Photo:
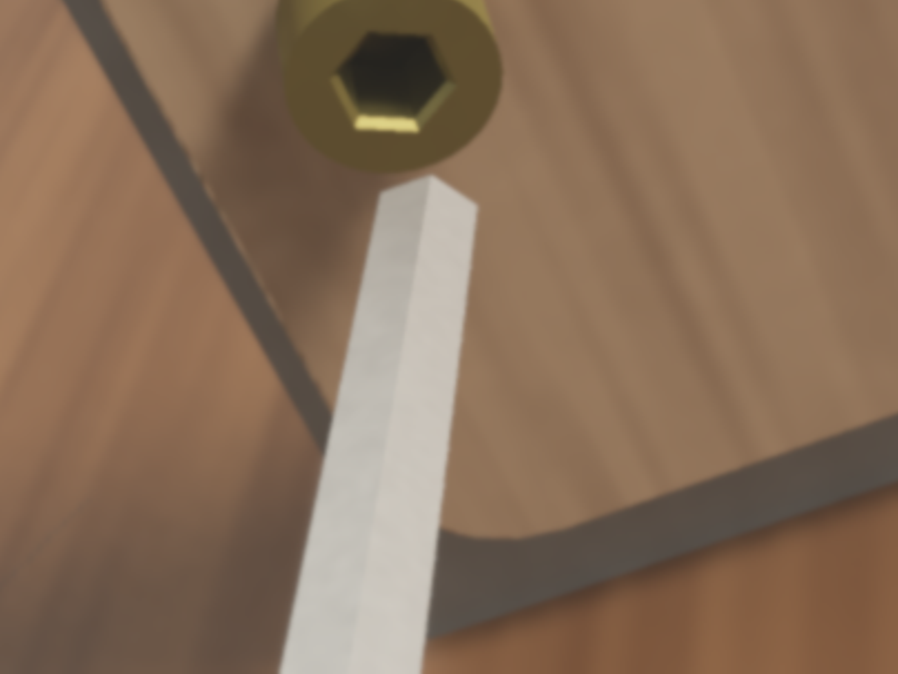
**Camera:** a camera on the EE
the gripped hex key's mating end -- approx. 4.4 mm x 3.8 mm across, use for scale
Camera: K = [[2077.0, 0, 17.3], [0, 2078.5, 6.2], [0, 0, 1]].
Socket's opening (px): [393, 81]
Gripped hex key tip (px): [426, 219]
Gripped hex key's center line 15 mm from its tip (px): [391, 436]
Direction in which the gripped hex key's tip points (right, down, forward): [0.25, -0.40, 0.88]
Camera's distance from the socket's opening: 9.5 cm
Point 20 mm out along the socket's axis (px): [455, 353]
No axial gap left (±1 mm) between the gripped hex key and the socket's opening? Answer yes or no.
No
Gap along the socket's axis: 11 mm
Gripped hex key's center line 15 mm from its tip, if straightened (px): [483, 465]
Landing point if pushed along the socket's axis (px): [395, 81]
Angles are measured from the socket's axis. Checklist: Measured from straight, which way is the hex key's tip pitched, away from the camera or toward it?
The tip is pitched 6.4° away from the camera.
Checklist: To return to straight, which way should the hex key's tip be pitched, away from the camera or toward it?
The tip should be pitched 6.4° toward the camera.
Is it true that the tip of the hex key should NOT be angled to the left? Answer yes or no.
no
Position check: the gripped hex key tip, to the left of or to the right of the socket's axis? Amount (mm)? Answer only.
0 mm
